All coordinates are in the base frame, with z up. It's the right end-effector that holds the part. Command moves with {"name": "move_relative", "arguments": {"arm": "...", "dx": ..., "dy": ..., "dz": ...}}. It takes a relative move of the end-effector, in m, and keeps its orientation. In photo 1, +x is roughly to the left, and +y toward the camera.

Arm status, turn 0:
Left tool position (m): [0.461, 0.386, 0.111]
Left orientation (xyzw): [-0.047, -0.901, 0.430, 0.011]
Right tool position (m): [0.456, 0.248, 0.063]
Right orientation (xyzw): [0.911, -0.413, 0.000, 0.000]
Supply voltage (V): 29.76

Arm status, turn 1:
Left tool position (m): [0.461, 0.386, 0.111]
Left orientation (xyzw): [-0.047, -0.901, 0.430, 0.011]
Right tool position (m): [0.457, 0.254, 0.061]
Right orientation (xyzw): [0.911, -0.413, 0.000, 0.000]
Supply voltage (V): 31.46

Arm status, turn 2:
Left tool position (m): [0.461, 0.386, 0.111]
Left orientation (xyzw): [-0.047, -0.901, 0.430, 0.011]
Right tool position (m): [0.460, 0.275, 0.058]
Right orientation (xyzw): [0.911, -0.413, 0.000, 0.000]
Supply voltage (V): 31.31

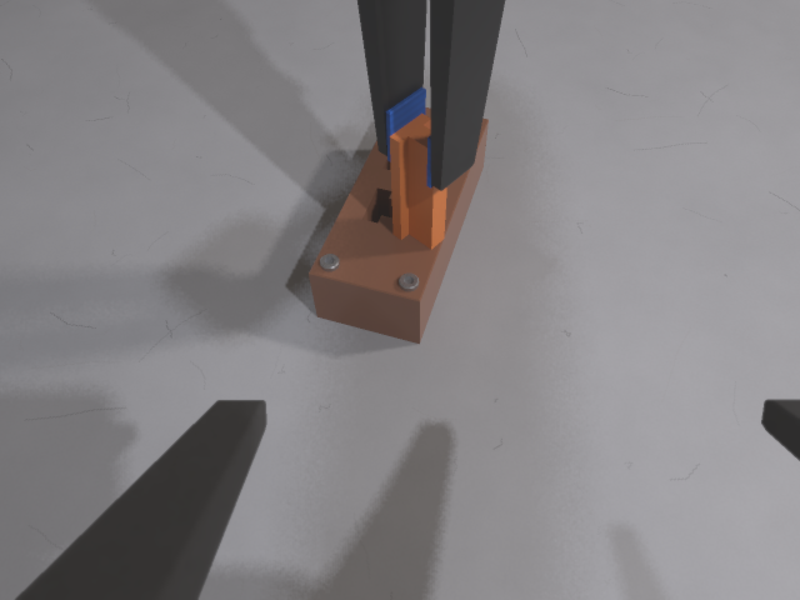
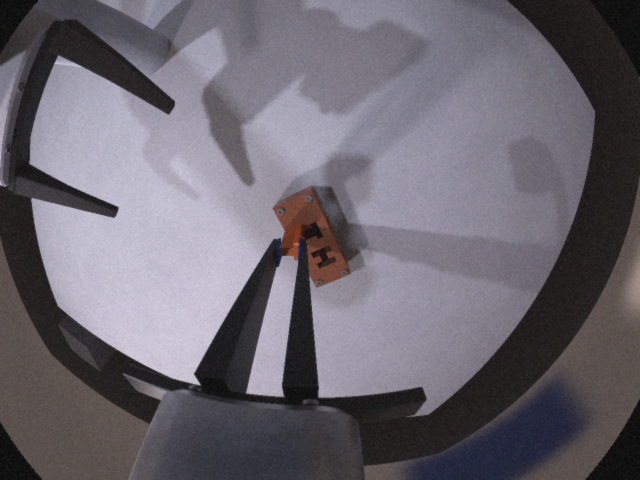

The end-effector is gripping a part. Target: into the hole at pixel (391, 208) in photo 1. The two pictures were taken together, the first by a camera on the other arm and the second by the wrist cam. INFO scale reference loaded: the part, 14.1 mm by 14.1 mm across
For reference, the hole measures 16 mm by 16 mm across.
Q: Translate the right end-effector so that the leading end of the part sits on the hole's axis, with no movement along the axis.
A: {"name": "move_relative", "arguments": {"arm": "right", "dx": 0.009, "dy": -0.013, "dz": 0.000}}
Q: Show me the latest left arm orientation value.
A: [-0.047, -0.901, 0.430, 0.011]
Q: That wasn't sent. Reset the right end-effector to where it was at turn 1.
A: {"name": "move_relative", "arguments": {"arm": "right", "dx": -0.003, "dy": -0.021, "dz": 0.003}}
